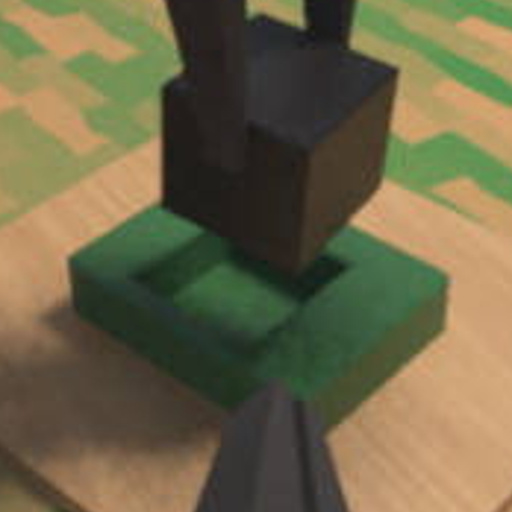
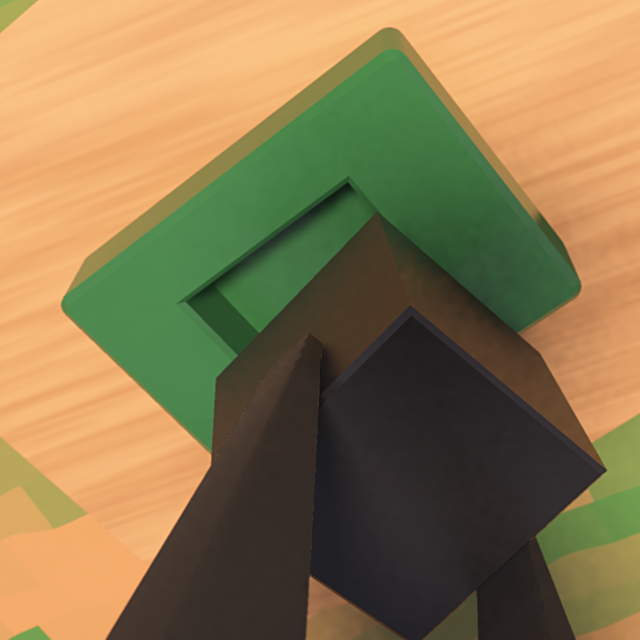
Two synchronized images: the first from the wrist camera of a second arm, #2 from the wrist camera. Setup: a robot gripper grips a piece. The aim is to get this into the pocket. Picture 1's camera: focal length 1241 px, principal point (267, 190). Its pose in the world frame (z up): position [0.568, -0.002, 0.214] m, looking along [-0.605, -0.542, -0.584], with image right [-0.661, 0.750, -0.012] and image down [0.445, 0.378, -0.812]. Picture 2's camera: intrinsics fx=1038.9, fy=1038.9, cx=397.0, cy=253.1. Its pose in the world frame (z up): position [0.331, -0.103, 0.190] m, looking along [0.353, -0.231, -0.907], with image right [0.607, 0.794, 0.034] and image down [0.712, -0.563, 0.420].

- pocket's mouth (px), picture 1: (241, 269)
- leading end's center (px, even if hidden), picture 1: (272, 200)
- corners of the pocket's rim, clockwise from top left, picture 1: (132, 274), (236, 205), (350, 264), (247, 343)
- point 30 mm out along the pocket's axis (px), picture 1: (238, 168)
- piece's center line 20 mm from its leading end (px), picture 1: (278, 130)
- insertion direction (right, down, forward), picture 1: [0.01, 0.81, 0.58]
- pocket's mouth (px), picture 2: (331, 319)
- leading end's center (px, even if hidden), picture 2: (380, 363)
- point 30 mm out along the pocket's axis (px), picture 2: (326, 411)
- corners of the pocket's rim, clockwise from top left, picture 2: (184, 304), (347, 184), (474, 333), (316, 440)
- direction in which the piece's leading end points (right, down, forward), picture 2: [-0.13, -0.37, 0.92]
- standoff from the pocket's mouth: 25.9 mm
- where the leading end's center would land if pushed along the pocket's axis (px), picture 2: (377, 288)
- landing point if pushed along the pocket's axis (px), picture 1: (273, 287)
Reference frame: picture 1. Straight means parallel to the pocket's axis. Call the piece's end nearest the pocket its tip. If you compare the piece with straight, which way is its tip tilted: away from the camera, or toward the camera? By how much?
Away from the camera, 5 degrees
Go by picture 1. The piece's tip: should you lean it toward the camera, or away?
toward
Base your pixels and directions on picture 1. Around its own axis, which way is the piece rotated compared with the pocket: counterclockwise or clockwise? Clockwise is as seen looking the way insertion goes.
counterclockwise
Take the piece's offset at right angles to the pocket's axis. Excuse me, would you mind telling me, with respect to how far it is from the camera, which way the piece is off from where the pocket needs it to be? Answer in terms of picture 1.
Too near the camera
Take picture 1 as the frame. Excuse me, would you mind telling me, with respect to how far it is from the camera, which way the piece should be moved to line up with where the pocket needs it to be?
Farther from the camera
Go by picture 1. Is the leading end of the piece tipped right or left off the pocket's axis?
left
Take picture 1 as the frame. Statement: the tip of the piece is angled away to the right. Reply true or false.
false
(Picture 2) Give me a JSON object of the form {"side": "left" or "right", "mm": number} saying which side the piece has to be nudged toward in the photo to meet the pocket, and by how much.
{"side": "left", "mm": 8.3}
